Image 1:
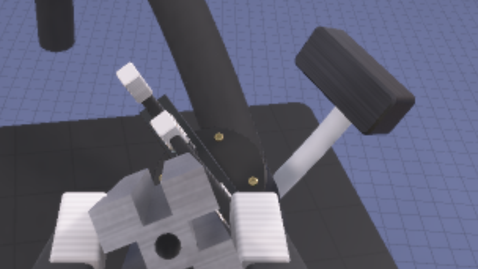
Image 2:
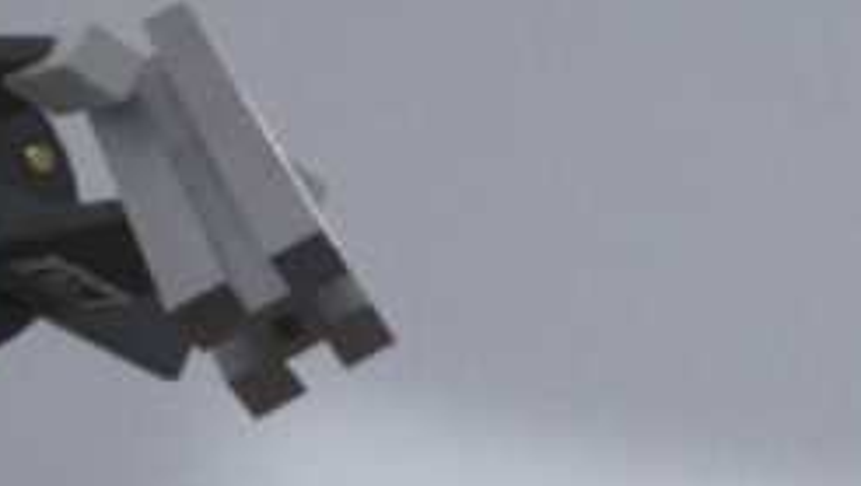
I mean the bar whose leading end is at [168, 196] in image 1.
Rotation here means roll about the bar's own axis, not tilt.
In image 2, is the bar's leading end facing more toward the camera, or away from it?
toward
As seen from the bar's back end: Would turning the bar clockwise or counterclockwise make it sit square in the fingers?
clockwise
